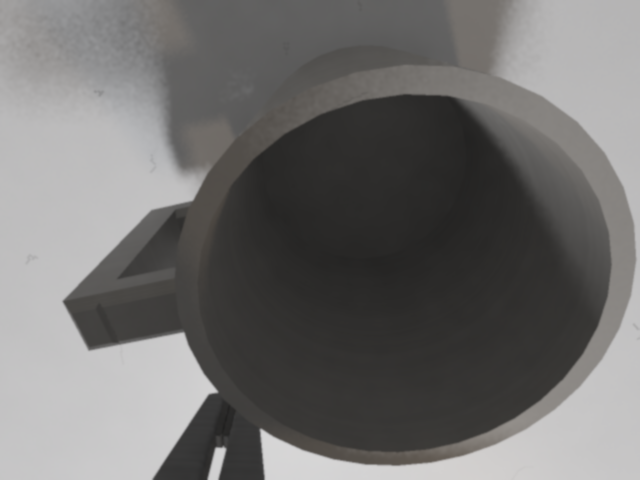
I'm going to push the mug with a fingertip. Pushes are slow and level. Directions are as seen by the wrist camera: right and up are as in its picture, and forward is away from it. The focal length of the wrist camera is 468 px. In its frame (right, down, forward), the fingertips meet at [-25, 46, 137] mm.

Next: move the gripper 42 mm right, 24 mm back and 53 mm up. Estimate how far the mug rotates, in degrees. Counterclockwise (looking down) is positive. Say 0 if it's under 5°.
42

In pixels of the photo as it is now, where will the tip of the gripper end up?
[387, 214]
